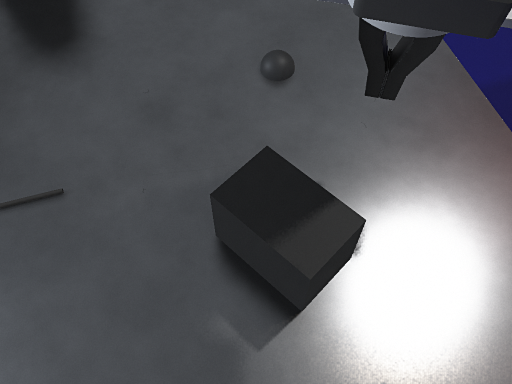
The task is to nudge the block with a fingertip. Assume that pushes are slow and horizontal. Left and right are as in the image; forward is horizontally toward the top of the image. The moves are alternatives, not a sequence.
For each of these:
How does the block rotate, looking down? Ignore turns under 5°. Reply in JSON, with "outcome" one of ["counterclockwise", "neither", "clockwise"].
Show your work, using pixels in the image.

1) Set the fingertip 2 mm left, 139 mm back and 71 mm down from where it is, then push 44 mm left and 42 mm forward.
Center of mass: (284, 228)
Path: (382, 310) to (313, 254)
Looking along the push, its line passes 1 mm left of the center of mass.
That leaves almost no lever to turn it.
Answer: {"outcome": "neither"}

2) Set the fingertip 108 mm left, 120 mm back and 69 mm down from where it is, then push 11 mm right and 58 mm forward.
Center of mass: (284, 228)
Path: (228, 283) to (245, 210)
Looking along the push, its line passes 32 mm left of the center of mass.
Pushing on the left turns it clockwise.
Answer: {"outcome": "clockwise"}

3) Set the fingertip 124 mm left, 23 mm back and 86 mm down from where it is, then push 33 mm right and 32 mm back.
Center of mass: (284, 228)
Path: (212, 180) to (252, 213)
The line of the push goes through the center of mass.
That leaves almost no lever to turn it.
Answer: {"outcome": "neither"}
